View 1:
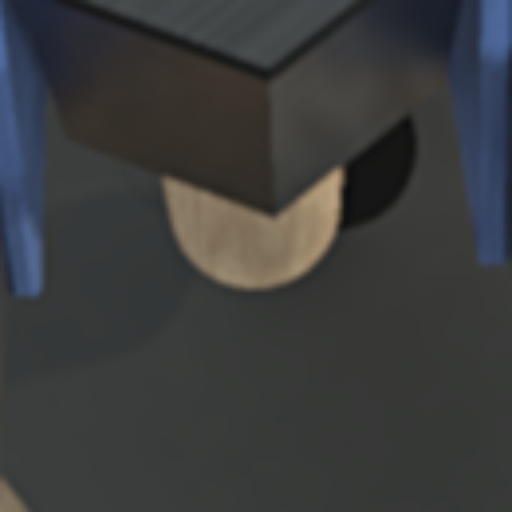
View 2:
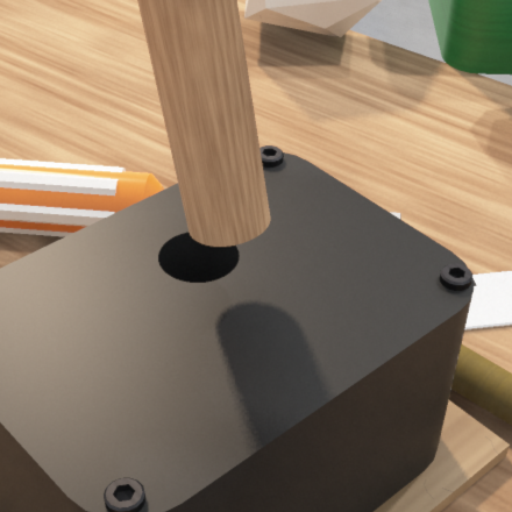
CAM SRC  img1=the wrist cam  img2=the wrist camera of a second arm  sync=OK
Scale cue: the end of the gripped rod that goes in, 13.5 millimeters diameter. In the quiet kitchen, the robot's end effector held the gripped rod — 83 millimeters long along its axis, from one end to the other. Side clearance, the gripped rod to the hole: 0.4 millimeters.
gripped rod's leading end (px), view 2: [229, 223]
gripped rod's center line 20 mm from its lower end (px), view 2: [208, 109]
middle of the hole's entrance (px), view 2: [198, 256]
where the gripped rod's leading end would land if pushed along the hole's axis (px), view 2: [230, 277]

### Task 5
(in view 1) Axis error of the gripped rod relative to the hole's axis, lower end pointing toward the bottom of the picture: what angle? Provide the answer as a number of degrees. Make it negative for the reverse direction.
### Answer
+8

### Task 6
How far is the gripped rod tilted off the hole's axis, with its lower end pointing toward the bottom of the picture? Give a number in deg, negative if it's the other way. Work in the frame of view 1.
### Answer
+8
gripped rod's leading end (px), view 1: [254, 203]
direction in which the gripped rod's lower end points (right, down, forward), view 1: [0.02, 0.38, 0.92]

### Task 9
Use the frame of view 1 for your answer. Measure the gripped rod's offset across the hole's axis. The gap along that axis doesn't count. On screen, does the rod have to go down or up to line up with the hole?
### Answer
Up

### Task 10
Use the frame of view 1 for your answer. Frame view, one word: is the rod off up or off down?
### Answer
down

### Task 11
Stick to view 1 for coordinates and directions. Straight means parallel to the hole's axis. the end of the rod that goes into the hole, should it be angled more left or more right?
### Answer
right

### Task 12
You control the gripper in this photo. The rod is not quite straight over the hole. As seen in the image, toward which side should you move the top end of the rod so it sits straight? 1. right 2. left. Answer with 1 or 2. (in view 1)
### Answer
2
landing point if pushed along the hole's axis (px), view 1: [268, 213]
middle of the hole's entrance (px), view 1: [334, 146]
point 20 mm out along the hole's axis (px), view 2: [194, 159]
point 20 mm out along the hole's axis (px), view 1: [314, 120]
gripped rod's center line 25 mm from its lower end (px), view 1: [249, 125]

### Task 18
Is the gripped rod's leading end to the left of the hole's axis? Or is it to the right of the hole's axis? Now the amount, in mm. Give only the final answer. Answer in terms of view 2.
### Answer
5.3 mm right

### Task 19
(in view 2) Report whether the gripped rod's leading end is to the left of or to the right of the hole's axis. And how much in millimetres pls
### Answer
5.3 mm right
